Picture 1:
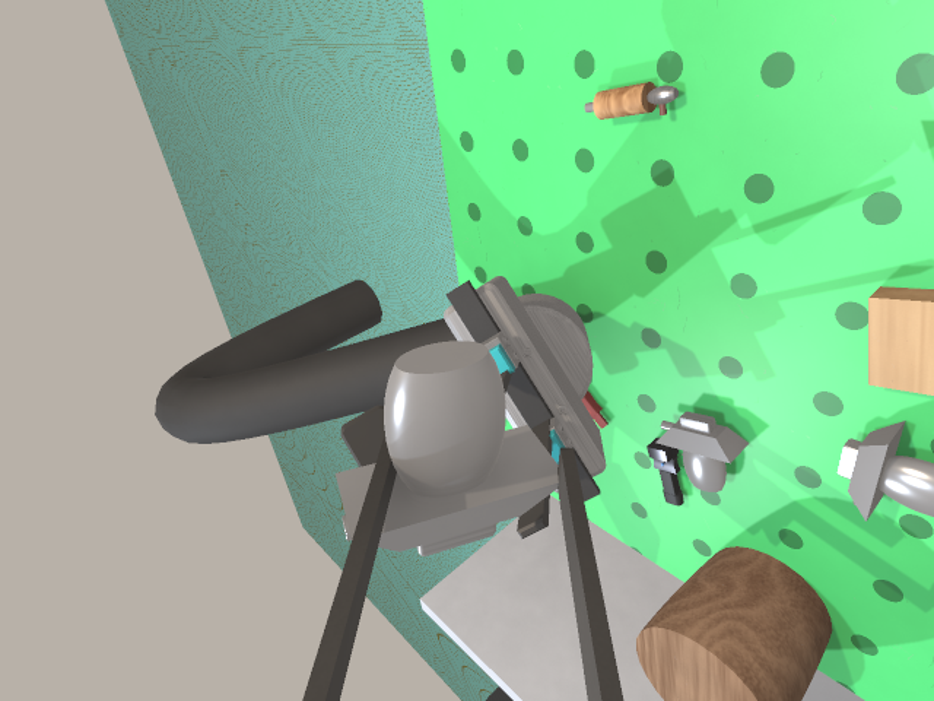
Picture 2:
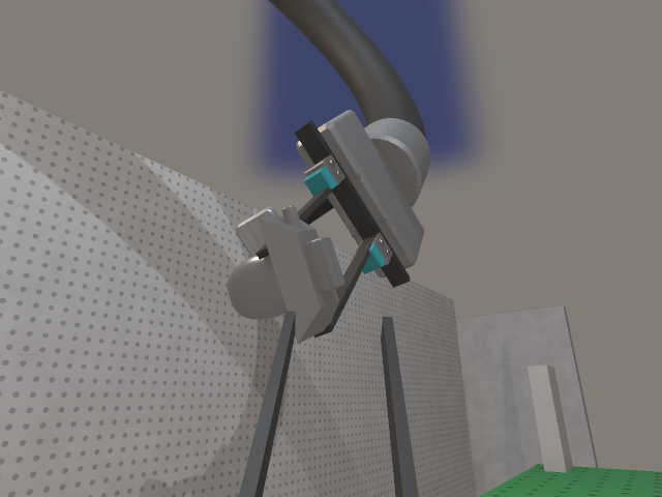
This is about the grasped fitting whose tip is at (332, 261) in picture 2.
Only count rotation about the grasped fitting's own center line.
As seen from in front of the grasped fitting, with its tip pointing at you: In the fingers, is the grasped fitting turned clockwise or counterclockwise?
Clockwise
